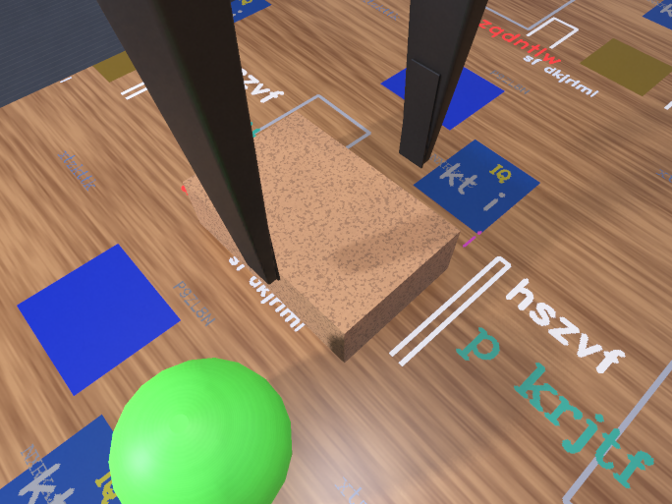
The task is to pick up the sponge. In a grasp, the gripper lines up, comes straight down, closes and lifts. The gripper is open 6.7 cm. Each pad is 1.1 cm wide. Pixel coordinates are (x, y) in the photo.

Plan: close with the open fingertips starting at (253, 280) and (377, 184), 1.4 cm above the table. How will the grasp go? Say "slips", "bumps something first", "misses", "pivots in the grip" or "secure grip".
secure grip
